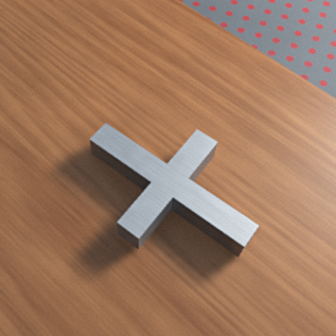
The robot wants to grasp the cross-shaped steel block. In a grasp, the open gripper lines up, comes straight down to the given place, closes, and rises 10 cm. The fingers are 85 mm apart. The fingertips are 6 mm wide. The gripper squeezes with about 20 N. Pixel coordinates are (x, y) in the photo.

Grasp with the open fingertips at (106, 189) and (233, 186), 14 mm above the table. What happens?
It's held firmly, and lifts cleanly.
